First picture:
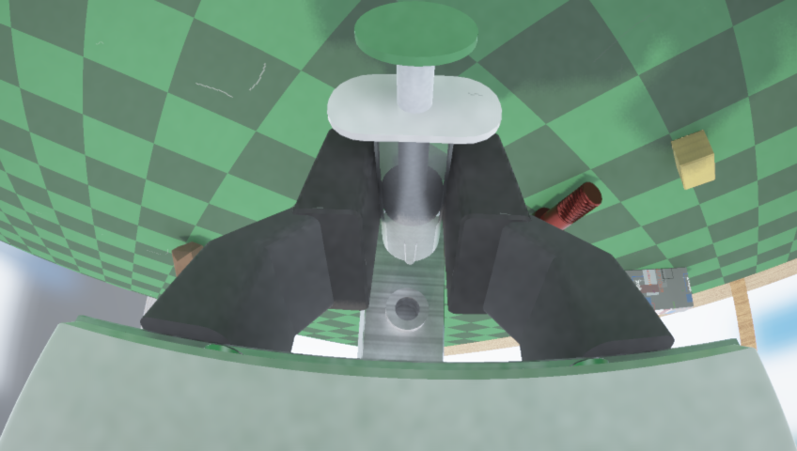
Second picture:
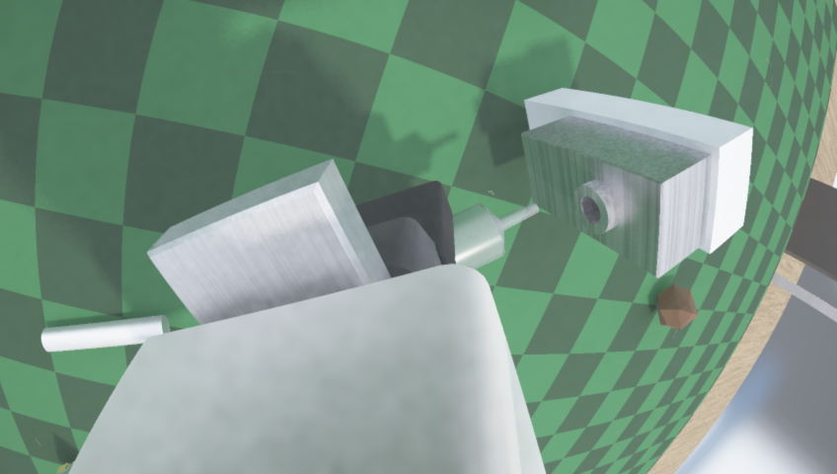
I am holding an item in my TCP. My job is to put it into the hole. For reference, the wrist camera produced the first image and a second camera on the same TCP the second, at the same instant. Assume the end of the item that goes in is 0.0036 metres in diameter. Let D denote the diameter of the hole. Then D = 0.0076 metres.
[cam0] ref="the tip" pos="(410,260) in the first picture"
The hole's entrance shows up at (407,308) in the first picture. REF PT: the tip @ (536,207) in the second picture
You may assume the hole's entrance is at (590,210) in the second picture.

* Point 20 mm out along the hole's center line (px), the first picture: (413,290)
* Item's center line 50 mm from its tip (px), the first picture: (413,139)
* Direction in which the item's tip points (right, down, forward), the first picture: [0.01, 0.53, 0.85]
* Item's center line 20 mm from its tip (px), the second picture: (470,239)
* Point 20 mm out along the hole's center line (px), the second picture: (527,242)
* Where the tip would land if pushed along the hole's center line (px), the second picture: (559,196)
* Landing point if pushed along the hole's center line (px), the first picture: (407,269)
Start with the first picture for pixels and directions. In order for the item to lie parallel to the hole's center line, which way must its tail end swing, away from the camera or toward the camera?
Toward
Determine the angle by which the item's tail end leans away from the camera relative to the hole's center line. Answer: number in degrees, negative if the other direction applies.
4
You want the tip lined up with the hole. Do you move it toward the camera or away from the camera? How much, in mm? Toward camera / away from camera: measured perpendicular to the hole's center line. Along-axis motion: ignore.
Toward, 12.4 mm
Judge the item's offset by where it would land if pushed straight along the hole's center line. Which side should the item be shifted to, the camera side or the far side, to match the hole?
The camera side, 12.4 mm.
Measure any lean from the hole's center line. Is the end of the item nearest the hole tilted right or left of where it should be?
right
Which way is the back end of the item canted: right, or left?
It's canted left.
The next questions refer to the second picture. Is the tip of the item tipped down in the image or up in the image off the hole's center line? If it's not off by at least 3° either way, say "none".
none
